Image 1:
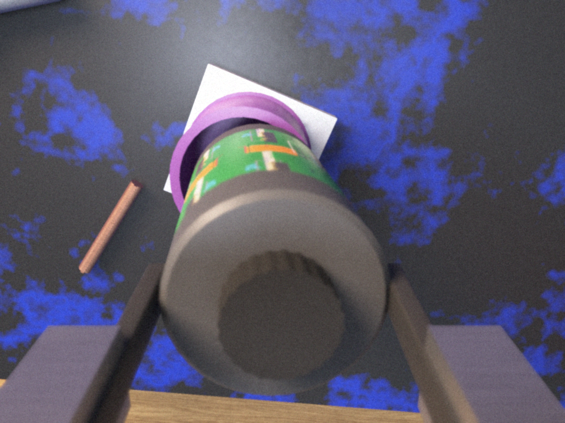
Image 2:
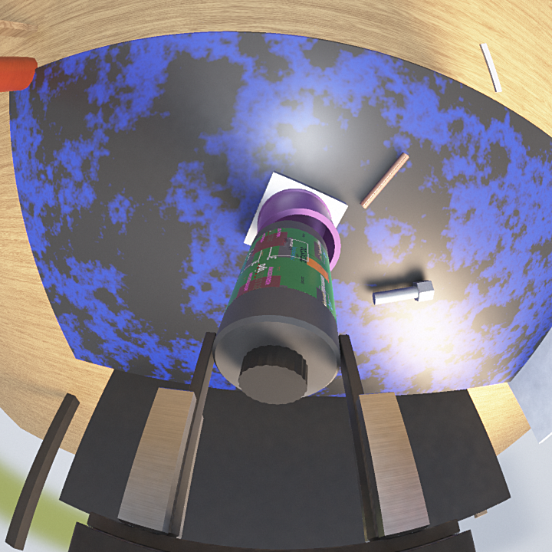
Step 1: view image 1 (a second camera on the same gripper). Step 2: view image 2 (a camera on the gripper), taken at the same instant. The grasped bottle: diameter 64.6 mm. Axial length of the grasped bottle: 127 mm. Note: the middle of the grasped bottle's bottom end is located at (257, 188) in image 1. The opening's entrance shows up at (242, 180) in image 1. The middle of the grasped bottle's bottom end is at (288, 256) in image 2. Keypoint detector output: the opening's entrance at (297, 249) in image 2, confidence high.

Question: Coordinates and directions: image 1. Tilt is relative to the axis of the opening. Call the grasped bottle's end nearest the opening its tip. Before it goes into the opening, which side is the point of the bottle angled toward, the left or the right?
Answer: It's angled toward the left.

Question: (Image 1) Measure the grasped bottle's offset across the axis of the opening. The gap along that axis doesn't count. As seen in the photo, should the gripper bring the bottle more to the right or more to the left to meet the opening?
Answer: It should bring it more to the left.

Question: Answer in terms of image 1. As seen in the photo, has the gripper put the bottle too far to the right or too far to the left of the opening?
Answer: It has put it too far to the right.

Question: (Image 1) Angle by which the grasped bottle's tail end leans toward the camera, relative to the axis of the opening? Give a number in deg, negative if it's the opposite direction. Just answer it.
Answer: 1
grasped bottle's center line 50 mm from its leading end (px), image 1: (263, 222)
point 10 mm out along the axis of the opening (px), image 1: (241, 185)
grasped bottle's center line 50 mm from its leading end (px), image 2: (284, 290)
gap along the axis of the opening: 13 mm
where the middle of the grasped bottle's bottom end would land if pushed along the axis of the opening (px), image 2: (288, 249)
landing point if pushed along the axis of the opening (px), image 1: (258, 181)

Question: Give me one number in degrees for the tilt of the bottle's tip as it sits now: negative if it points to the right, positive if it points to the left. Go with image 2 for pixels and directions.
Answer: -5°
